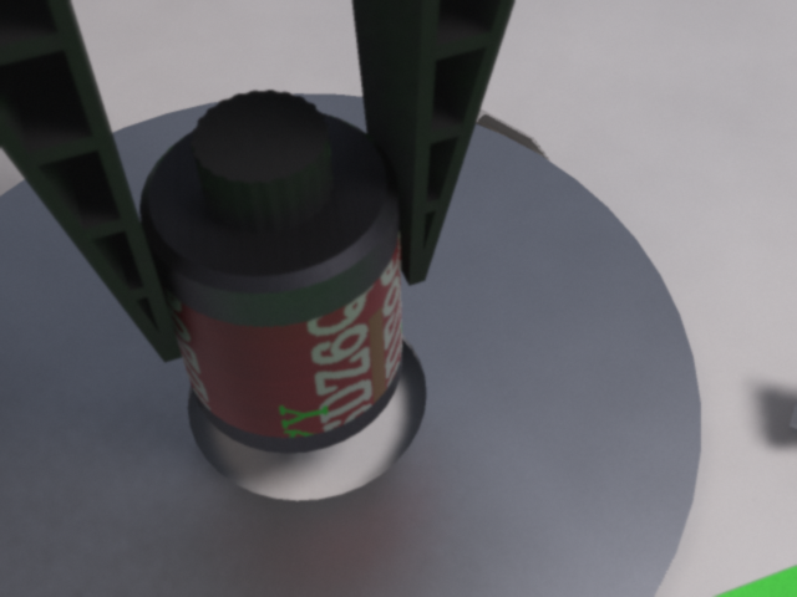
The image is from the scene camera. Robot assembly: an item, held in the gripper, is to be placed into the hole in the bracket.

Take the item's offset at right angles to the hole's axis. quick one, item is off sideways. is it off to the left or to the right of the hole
to the left
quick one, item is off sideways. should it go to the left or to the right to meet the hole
to the right
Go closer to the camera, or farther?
Farther.
